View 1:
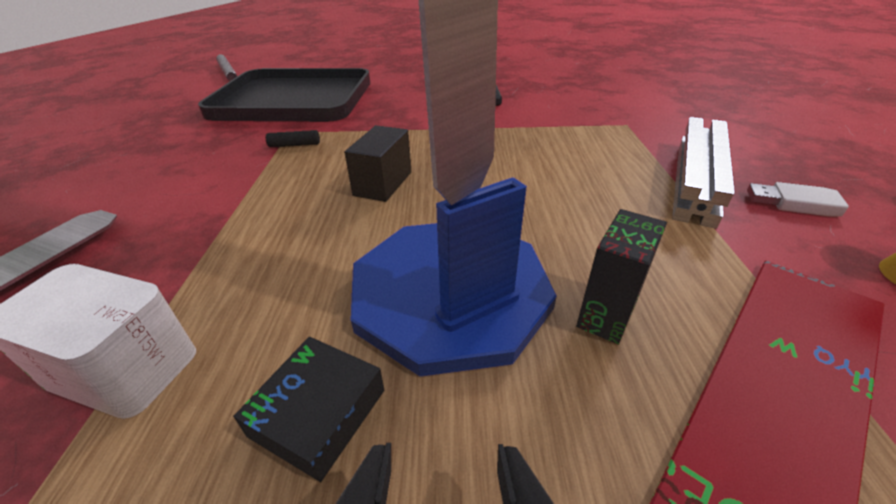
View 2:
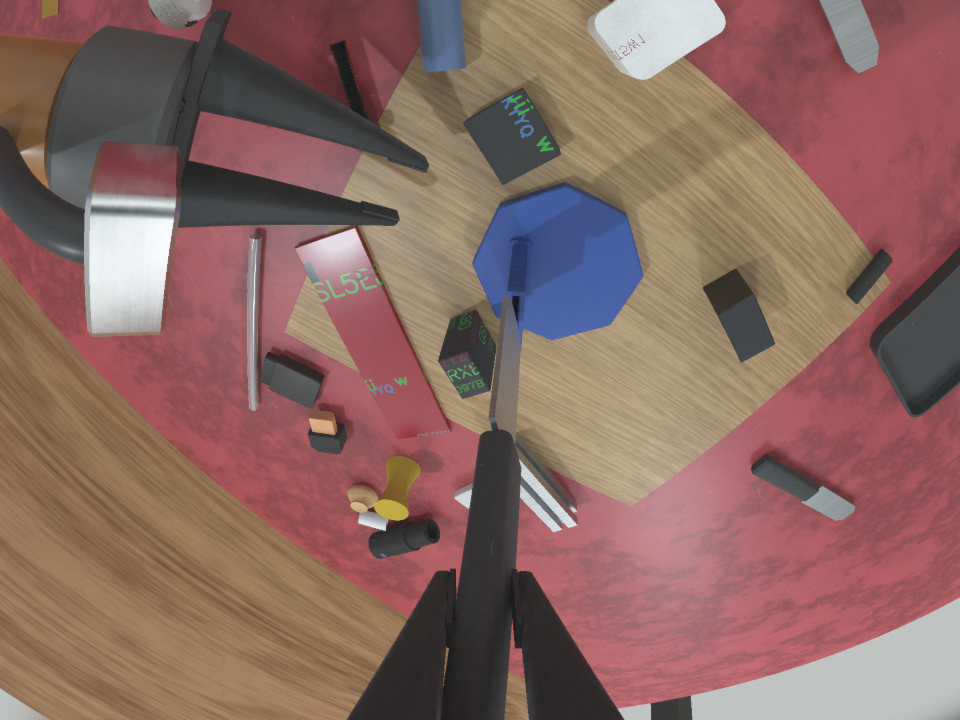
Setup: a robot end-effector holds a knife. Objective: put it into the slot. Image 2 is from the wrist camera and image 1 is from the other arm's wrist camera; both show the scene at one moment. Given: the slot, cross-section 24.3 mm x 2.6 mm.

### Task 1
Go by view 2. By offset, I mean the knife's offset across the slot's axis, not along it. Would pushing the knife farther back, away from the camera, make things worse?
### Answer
No

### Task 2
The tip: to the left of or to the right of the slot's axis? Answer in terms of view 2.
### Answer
left

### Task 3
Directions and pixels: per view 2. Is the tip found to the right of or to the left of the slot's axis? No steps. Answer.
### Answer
left

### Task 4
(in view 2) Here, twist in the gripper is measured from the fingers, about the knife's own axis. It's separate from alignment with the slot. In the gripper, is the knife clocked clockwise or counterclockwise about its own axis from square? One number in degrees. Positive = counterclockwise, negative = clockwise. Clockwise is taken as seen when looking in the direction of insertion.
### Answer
15

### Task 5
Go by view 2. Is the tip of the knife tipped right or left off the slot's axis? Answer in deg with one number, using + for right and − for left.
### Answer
-1

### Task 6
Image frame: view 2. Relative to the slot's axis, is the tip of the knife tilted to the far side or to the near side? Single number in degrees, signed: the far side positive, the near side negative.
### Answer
2

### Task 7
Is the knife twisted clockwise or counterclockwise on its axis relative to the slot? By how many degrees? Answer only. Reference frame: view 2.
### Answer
15 degrees counterclockwise

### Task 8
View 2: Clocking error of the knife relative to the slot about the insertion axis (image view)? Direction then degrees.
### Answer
CCW 15 deg
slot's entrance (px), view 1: [482, 194]
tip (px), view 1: [465, 195]
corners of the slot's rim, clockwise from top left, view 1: [445, 204], [511, 181], [517, 185], [450, 208]
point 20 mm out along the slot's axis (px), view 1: [485, 131]
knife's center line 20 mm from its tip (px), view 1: [464, 129]
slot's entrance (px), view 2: [514, 322]
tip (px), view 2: [513, 311]
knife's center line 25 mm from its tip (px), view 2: [510, 347]
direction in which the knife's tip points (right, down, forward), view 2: [0.10, -0.58, 0.81]
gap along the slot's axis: 2 mm
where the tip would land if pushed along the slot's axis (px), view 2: [513, 308]
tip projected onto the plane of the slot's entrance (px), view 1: [465, 201]

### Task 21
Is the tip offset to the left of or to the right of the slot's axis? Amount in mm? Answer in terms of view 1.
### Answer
5 mm left

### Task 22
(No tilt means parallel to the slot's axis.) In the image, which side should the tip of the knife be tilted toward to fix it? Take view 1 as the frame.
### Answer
Left

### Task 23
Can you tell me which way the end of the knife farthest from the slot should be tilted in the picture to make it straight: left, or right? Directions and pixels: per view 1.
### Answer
Right
